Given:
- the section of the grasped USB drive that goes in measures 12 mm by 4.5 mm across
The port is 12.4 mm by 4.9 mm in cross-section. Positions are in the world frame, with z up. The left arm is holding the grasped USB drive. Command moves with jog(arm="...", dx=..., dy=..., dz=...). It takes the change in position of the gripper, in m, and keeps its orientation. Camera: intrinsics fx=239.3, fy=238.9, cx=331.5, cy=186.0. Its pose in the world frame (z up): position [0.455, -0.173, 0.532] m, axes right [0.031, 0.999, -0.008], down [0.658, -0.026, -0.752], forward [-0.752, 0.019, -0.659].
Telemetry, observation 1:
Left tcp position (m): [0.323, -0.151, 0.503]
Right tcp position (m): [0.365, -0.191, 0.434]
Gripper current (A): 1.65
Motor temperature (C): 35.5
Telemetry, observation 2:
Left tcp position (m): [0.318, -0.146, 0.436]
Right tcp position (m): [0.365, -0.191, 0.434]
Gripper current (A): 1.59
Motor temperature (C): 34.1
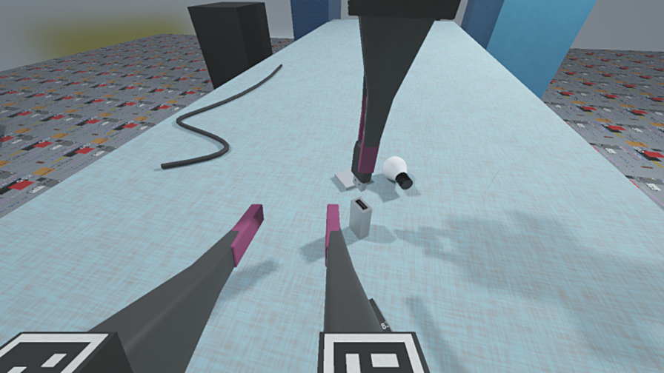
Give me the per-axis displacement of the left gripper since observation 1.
[-0.005, 0.005, -0.067]
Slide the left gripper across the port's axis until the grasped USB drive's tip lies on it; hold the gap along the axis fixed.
jog(arm="left", dx=0.003, dy=0.003, dz=0.000)
